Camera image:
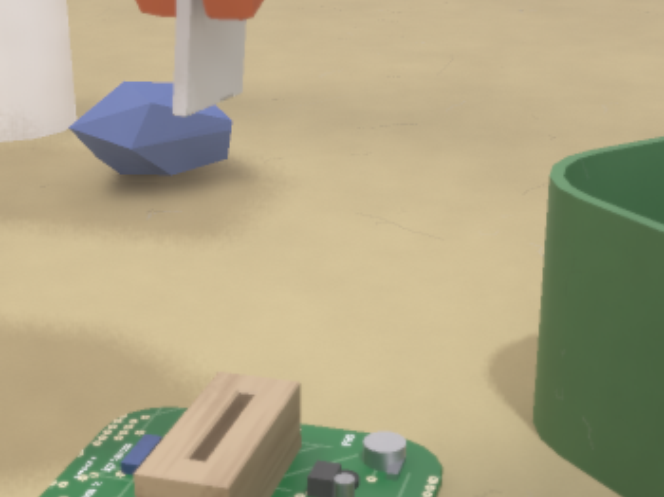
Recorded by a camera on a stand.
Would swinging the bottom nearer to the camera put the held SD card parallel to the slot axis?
No
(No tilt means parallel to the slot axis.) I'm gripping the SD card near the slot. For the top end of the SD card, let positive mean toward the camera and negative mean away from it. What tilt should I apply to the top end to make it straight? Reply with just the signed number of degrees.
3
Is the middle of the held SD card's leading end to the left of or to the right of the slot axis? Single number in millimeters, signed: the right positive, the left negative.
0
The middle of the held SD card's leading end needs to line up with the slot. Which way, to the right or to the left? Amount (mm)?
0 mm
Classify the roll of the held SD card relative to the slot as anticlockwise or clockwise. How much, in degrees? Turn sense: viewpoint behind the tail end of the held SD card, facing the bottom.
0 degrees
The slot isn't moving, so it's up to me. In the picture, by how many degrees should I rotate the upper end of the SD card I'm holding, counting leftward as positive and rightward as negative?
5°
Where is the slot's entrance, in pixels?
[222, 423]
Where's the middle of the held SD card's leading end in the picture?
[209, 104]
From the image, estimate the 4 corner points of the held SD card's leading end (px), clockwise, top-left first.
[172, 115], [230, 92], [242, 93], [186, 117]
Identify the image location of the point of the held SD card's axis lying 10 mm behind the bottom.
[212, 37]
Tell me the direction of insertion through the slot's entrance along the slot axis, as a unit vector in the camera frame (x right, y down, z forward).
[0.01, 0.92, 0.38]
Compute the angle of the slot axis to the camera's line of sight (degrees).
62 degrees
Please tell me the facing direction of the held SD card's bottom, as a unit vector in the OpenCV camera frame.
[-0.07, 0.94, 0.32]
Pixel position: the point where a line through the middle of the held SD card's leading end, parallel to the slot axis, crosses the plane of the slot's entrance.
[222, 426]
